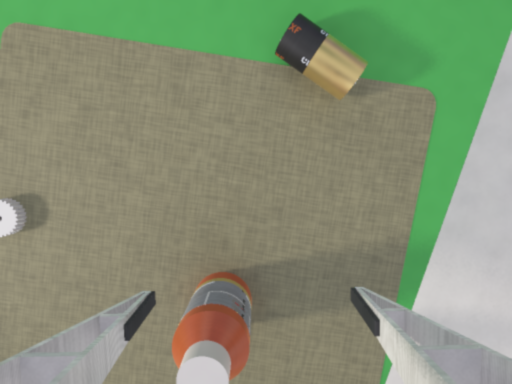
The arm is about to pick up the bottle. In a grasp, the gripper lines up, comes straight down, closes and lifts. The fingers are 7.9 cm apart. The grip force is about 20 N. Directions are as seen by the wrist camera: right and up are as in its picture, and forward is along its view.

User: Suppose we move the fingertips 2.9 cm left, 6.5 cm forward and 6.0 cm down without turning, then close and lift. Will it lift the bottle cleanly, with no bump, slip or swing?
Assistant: Yes.
